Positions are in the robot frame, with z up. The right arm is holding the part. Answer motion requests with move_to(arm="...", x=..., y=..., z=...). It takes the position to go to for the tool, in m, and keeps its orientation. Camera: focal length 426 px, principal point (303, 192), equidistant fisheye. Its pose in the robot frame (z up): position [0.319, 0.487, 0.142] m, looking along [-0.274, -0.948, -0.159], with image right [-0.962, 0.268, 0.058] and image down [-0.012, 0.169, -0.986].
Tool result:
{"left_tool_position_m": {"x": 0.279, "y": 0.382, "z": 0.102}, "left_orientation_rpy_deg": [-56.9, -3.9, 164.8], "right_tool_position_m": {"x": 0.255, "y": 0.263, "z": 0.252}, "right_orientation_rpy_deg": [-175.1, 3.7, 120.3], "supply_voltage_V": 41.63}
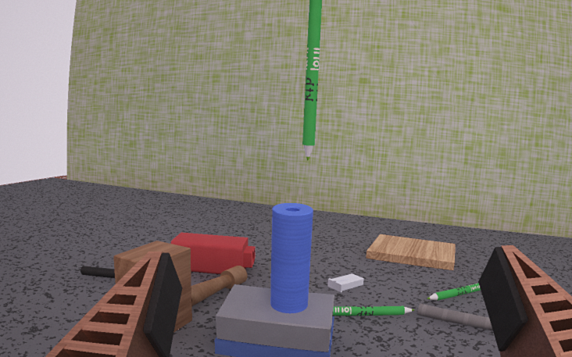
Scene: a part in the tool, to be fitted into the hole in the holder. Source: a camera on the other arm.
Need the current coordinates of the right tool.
{"x": 0.255, "y": 0.263, "z": 0.252}
